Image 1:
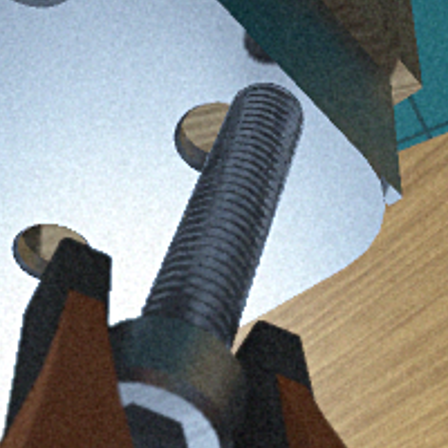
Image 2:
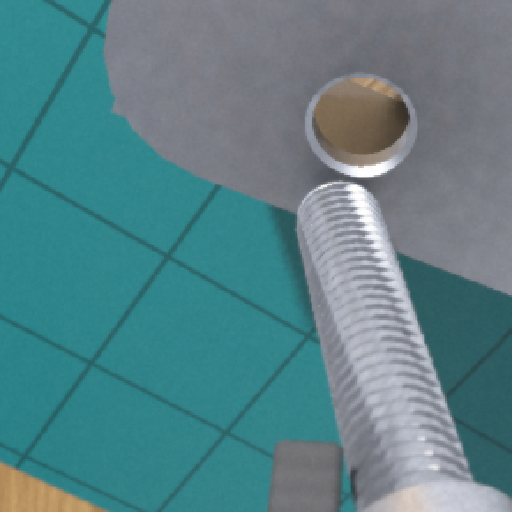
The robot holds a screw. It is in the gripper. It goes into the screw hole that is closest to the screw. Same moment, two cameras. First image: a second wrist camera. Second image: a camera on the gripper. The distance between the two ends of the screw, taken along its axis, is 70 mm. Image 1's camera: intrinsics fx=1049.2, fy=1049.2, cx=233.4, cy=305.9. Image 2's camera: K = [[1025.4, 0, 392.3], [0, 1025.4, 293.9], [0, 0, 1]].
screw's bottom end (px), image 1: (267, 115)
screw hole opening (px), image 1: (220, 140)
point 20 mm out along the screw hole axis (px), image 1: (212, 219)
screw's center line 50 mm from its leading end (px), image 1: (189, 320)
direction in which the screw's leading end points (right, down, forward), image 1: [0.21, -0.63, 0.75]
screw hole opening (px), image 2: (361, 126)
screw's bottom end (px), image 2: (337, 217)
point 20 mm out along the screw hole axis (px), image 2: (356, 198)
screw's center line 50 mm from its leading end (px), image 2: (407, 473)
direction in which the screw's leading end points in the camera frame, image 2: [-0.18, -0.57, 0.80]
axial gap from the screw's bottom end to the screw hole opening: 5.1 mm
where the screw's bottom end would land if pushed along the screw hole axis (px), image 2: (339, 199)
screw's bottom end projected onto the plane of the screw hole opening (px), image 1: (268, 96)
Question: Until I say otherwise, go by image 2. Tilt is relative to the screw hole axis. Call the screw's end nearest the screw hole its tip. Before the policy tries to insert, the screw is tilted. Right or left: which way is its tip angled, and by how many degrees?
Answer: Left, 11 degrees
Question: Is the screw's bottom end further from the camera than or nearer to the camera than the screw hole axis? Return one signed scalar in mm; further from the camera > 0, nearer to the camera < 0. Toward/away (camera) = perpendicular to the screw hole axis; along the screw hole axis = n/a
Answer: 11.5
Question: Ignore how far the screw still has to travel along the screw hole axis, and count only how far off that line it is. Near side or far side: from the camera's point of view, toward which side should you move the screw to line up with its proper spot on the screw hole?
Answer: Near side
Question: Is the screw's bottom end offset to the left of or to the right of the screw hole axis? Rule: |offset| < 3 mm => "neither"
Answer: neither
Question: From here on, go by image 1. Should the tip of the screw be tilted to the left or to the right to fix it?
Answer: The tip should be tilted to the left.
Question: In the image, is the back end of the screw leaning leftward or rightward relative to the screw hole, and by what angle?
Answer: Leftward, 10°
